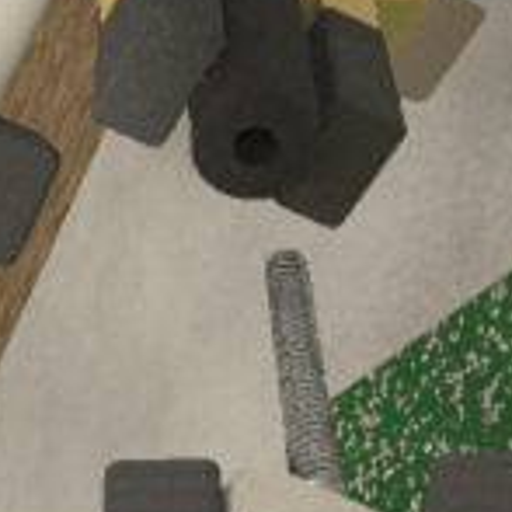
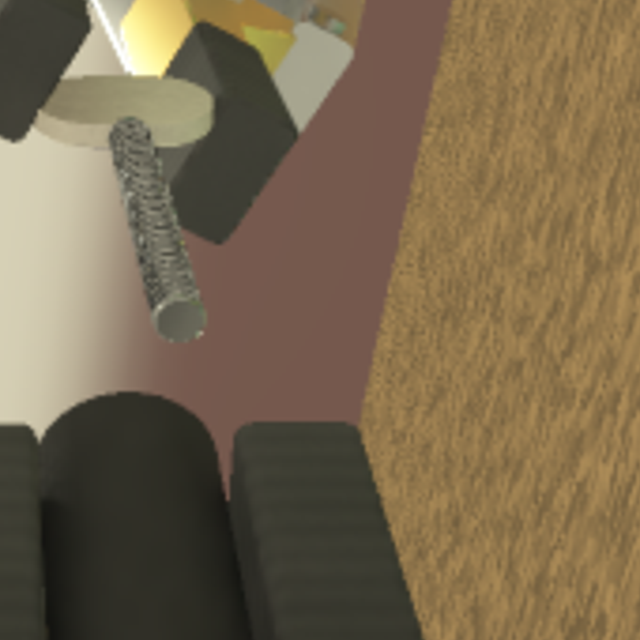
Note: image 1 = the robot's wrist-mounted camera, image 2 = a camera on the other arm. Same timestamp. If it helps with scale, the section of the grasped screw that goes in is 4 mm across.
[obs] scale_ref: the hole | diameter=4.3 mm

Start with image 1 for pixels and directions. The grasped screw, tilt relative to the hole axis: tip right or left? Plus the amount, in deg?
0.9 degrees left
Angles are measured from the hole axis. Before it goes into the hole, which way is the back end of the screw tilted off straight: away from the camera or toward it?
The back end is tilted 4.5° toward the camera.
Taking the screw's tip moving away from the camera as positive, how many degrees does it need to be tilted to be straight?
-4.5°
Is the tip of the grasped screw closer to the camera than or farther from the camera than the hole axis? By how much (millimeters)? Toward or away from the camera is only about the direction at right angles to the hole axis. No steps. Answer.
6 mm farther
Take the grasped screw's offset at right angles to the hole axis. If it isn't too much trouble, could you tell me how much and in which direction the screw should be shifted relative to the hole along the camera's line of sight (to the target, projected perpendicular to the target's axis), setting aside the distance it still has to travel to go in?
6 mm toward the camera
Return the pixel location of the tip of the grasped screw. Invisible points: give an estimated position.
(285, 265)
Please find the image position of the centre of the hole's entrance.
(256, 147)
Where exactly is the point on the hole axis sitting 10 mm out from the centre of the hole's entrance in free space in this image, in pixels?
(261, 205)
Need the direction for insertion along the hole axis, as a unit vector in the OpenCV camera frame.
[0.01, -0.53, 0.85]
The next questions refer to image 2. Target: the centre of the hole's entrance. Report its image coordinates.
(125, 463)
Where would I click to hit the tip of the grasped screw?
(179, 321)
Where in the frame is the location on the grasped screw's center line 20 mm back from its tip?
(146, 200)
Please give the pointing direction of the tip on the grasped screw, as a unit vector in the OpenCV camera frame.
[0.02, 0.39, -0.92]
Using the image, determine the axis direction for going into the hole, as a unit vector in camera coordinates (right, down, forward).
[-0.01, 0.46, -0.89]
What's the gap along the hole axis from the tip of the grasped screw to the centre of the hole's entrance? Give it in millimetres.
11 mm
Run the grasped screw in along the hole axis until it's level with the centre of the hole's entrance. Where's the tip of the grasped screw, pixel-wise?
(196, 417)
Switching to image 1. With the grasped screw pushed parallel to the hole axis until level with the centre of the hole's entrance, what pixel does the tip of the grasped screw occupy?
(278, 197)
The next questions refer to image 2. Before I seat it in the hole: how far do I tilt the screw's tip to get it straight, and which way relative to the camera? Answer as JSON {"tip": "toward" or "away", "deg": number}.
{"tip": "away", "deg": 3.9}
